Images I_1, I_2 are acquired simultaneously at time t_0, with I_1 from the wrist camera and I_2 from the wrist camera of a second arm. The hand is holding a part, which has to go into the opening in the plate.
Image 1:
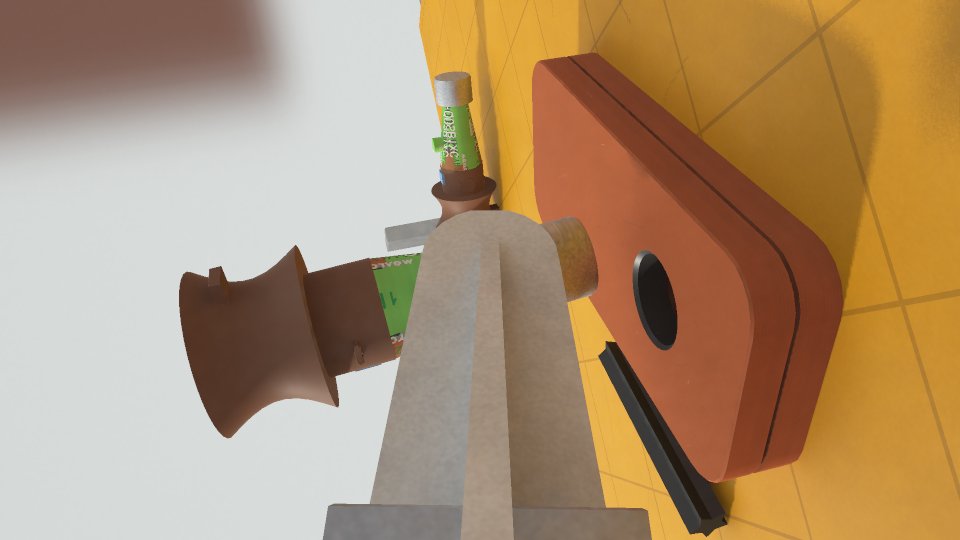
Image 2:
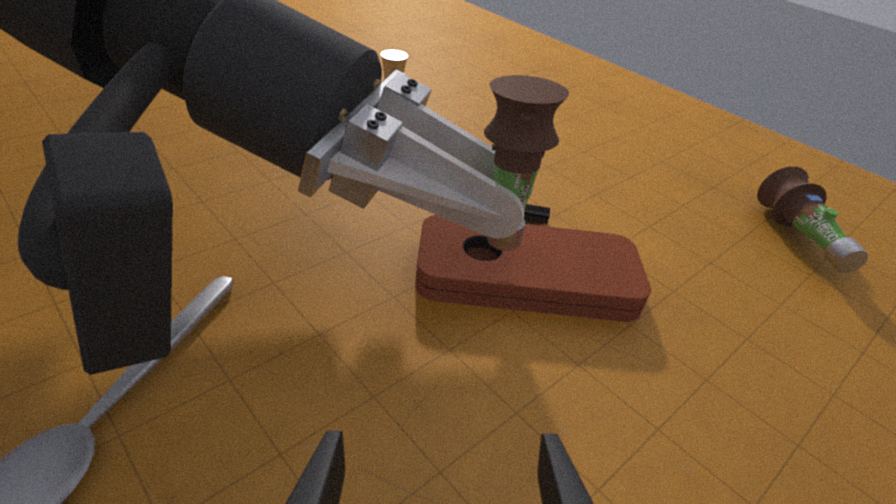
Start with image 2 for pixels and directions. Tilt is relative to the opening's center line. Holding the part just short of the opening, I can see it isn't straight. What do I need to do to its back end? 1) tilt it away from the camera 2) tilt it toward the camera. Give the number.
2
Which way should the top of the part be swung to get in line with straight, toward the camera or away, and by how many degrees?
Toward the camera, 3.0°
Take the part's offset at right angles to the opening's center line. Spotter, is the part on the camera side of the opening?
Yes
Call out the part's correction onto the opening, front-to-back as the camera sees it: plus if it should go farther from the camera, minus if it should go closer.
+7 mm
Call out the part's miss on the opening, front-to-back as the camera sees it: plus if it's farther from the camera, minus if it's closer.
-7 mm
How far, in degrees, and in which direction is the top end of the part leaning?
2.3° to the left
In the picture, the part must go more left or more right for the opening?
More left
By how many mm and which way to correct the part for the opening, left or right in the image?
9 mm left
